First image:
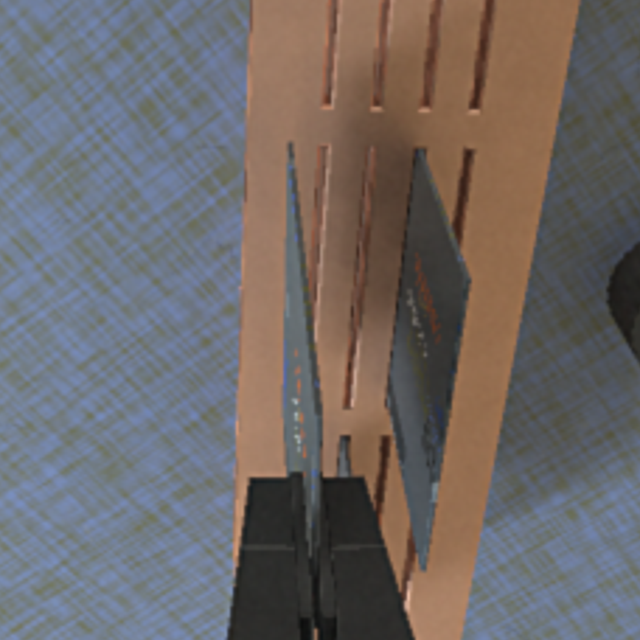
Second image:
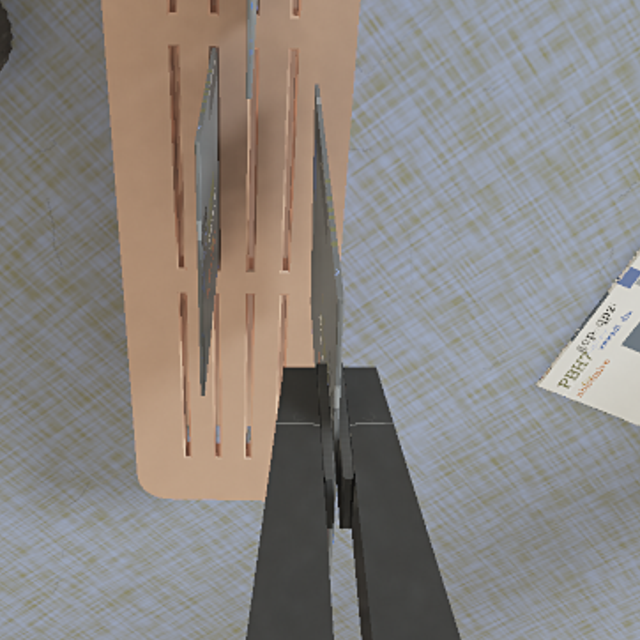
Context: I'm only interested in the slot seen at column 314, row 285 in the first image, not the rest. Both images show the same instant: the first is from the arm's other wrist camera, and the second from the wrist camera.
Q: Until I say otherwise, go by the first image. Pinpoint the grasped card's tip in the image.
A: (287, 285)

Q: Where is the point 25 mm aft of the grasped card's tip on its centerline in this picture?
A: (292, 353)

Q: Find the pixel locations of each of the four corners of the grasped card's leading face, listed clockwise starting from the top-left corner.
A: (287, 149), (292, 149), (287, 403), (282, 403)

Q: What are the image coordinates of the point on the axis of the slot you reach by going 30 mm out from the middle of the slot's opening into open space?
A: (324, 365)

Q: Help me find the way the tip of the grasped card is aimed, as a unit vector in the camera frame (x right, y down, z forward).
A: [0.00, -0.57, 0.82]

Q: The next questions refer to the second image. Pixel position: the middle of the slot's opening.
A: (289, 169)

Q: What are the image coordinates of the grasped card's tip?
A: (314, 201)

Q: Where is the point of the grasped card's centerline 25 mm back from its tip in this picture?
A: (318, 254)

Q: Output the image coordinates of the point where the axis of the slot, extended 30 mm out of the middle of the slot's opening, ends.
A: (291, 229)

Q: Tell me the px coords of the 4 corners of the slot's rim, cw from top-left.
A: (290, 55), (296, 56), (288, 267), (282, 267)

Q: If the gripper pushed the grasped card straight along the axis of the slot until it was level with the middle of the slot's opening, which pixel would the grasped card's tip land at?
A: (313, 185)

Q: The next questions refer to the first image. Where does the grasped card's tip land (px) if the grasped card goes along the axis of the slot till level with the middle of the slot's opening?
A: (285, 265)

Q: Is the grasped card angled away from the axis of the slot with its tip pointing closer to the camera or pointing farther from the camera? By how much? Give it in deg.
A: 0 degrees

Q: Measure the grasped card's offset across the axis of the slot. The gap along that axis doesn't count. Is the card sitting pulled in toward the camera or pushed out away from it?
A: Pulled in toward the camera, 4.8 mm.

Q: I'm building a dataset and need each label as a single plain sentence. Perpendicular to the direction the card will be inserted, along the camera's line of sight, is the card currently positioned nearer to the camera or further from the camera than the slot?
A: It is positioned nearer to the camera.

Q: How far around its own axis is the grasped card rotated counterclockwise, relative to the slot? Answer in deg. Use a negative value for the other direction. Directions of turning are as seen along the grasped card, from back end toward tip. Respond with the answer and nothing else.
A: 2

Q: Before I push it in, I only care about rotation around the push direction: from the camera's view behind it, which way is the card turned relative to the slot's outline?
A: Counterclockwise

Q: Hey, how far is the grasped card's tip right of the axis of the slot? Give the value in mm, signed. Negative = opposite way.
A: -5.1

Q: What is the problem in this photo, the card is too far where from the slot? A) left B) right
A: A

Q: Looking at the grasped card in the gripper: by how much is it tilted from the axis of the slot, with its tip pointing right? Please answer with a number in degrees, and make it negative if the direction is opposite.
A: 0
